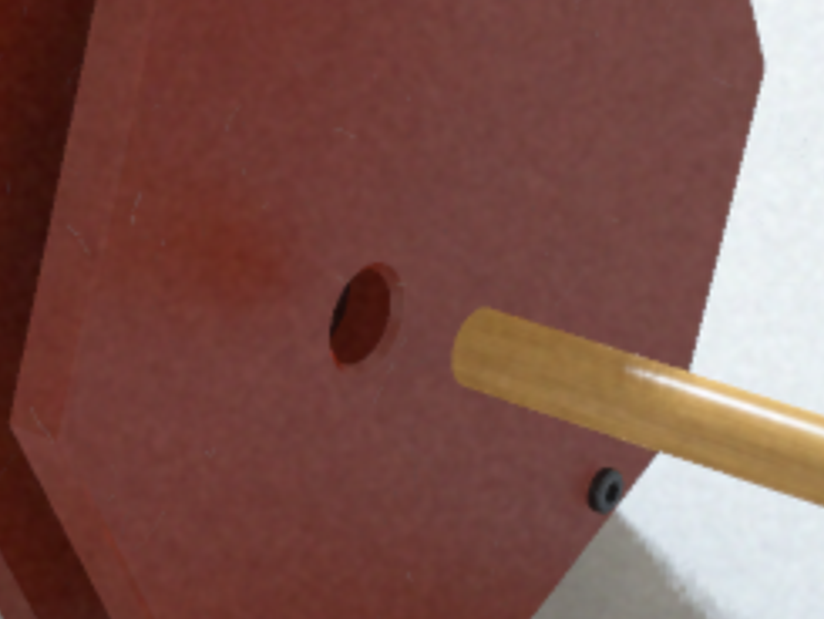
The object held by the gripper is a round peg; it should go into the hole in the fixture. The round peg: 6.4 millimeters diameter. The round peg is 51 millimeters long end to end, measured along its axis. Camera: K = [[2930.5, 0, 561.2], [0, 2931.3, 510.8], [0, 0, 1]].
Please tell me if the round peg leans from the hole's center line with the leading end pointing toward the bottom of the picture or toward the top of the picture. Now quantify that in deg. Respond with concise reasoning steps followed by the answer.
Leading end at (476, 347)
20 mm back along its center line: (690, 417)
If it were straight, that would be at (690, 418)
The difference has a component of 0.8 px toward the top of the picture
At about 13.41 px/mm, that's 0.8 / 13.41 = 0.1 mm
Its back end leans asin(0.1 / 20) = 0° that way
Final answer: 0°
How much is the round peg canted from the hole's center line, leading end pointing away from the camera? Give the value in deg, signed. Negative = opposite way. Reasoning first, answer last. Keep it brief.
If it were straight, the round peg would be seen about 57° from end-on
It's seen about 57° from end-on
Its back end leans 57 - 57 = 0°
Final answer: 0
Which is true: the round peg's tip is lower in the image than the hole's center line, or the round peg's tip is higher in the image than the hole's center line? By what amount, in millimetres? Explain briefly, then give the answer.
Leading end at (476, 347), hole at (367, 319)
Gap along the axis ≈ 10.8 mm
Pushed straight in, it lands at (369, 311)
Its miss has a component of 8.7 px toward the top of the picture
Scale that way ≈ 12.51 px/mm
Offset = 8.7 / 12.51 = 0.7 mm
Final answer: higher, 0.7 mm
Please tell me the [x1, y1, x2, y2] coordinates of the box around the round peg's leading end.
[452, 307, 501, 386]
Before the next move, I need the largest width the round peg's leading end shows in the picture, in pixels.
81 px
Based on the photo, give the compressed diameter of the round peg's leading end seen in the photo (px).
44 px
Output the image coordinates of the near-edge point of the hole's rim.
(339, 310)
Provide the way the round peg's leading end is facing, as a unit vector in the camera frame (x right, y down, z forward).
[-0.81, -0.29, 0.51]
